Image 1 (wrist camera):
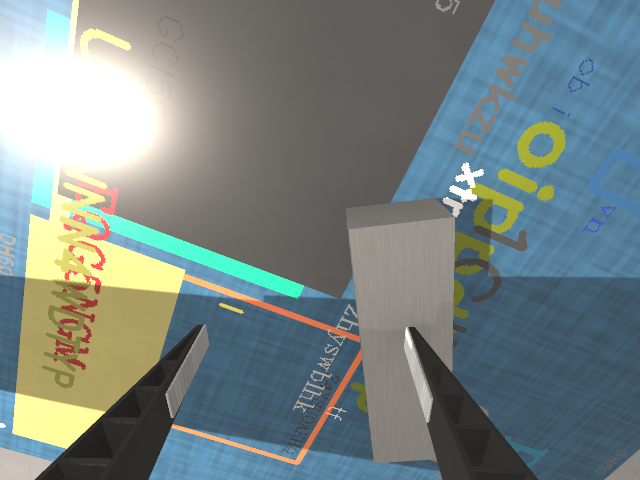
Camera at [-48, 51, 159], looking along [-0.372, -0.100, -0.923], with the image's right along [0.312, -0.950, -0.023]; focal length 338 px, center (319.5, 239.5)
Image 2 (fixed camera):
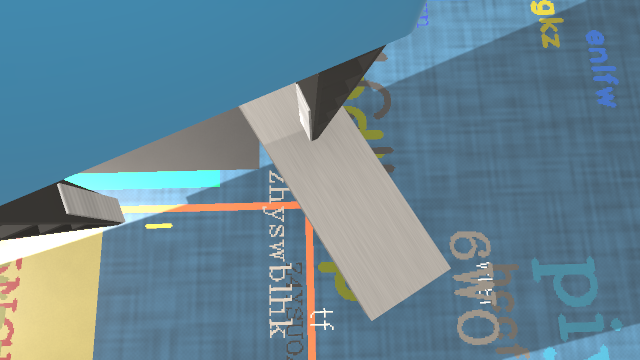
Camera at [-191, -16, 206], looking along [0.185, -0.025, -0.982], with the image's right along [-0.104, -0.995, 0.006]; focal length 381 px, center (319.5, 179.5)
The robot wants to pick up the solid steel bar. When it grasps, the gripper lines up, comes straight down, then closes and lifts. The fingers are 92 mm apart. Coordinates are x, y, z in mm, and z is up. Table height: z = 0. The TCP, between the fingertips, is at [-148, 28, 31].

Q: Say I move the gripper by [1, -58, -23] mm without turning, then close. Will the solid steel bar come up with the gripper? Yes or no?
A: Yes

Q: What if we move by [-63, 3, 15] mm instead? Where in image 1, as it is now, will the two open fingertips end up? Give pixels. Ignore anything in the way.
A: [168, 448] and [353, 452]

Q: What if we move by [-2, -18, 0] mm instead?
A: [243, 348] and [437, 351]
